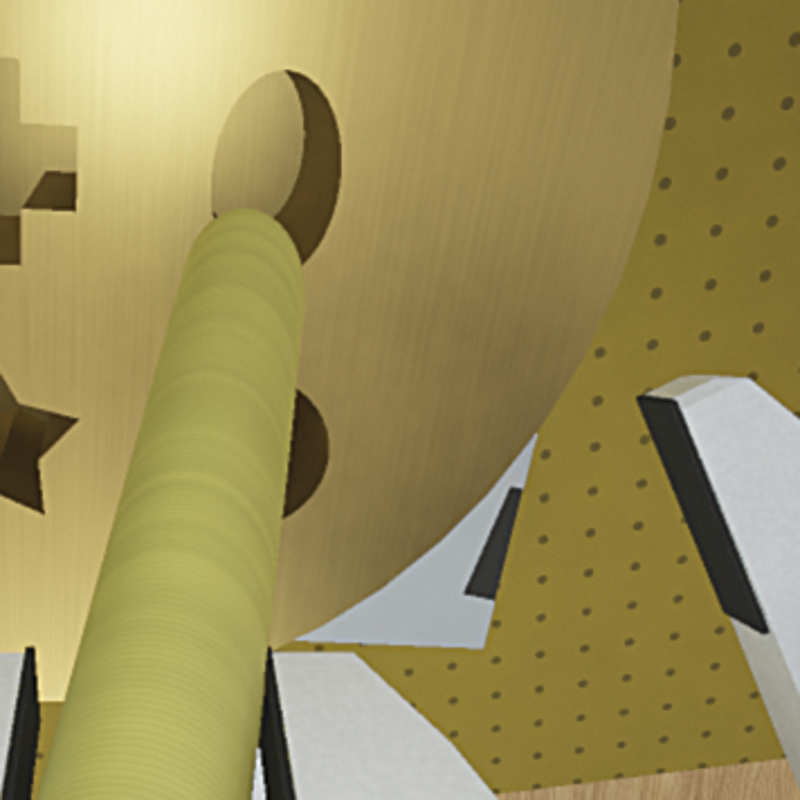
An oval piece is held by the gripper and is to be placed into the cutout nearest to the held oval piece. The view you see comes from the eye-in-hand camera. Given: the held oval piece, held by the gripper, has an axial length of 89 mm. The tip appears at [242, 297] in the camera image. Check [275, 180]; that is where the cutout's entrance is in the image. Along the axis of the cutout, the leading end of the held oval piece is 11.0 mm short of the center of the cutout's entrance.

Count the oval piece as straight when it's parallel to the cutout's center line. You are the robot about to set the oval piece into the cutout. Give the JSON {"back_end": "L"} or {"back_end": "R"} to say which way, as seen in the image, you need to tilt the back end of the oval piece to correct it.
{"back_end": "R"}

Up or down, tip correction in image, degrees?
Down 16°

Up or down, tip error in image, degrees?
Up 16°

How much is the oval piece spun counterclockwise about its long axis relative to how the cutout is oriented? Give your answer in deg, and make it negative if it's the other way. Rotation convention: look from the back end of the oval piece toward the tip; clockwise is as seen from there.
3

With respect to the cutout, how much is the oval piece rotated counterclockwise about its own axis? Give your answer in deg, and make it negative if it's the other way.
3

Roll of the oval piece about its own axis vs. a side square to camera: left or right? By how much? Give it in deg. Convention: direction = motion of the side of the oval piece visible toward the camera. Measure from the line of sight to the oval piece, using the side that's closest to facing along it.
left, 7°

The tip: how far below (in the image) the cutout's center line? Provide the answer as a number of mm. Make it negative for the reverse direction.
12.3

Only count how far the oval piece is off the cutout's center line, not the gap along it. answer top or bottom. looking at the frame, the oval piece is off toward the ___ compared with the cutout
bottom
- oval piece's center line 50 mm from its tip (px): [189, 577]
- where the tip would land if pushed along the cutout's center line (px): [236, 277]
